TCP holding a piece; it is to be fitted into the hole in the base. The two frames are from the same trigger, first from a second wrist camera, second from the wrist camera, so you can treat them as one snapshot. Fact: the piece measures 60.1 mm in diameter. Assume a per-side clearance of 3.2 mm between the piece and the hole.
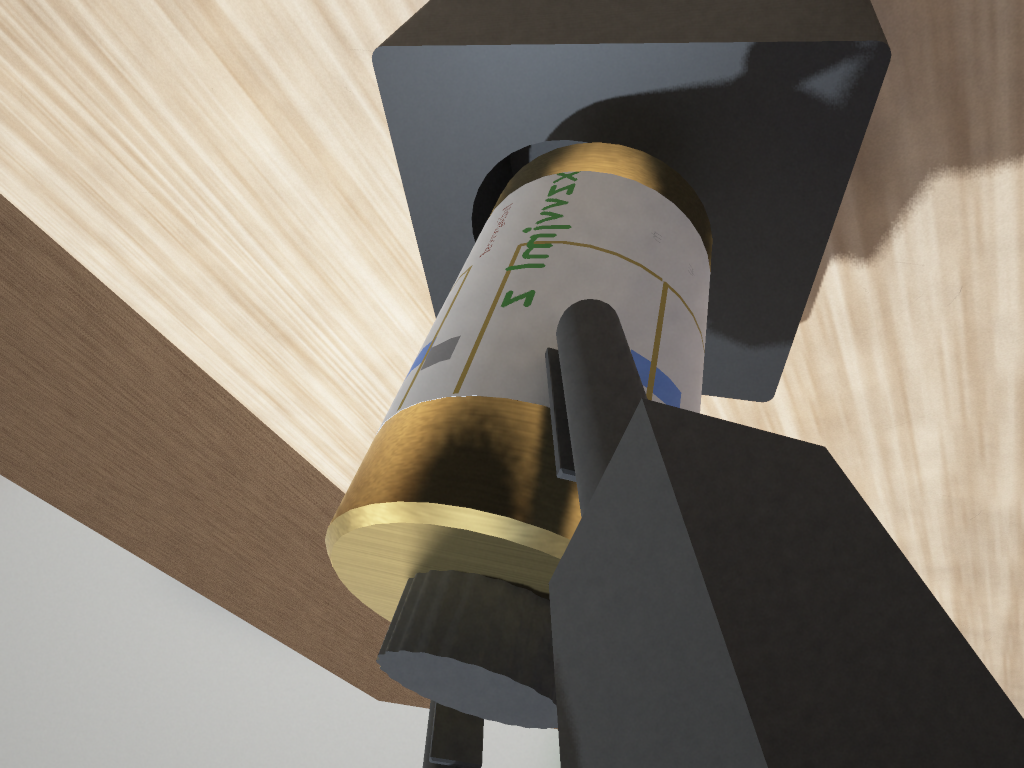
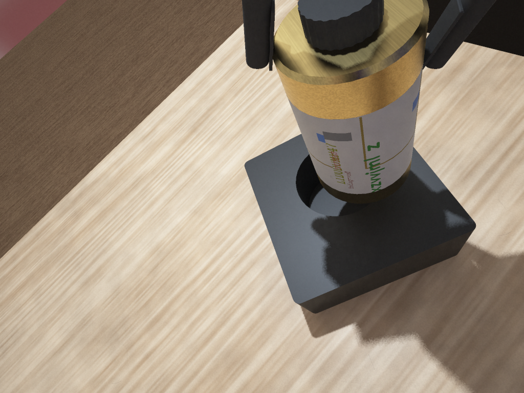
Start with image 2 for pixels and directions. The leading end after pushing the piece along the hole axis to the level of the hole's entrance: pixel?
[363, 181]
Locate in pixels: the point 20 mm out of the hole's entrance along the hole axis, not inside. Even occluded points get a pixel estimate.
[333, 162]
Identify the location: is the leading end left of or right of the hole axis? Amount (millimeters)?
18.0 mm right
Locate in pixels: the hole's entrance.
[337, 176]
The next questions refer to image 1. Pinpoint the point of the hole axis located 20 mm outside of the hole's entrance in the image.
[556, 276]
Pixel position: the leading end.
[598, 244]
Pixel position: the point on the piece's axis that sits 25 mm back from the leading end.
[582, 302]
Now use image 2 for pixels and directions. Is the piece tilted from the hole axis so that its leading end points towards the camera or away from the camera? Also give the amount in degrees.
0°
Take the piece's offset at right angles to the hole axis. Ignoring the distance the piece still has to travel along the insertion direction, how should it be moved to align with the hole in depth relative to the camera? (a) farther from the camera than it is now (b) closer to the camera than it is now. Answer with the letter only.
a
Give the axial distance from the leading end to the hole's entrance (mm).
23.1
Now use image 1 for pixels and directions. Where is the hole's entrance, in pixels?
[568, 239]
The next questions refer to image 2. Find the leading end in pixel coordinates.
[361, 164]
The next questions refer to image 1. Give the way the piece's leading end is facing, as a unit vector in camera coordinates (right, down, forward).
[0.26, -0.72, 0.64]
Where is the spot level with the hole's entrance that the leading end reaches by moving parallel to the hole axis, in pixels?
[611, 200]
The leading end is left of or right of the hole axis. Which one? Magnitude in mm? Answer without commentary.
8.9 mm right
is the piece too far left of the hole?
no
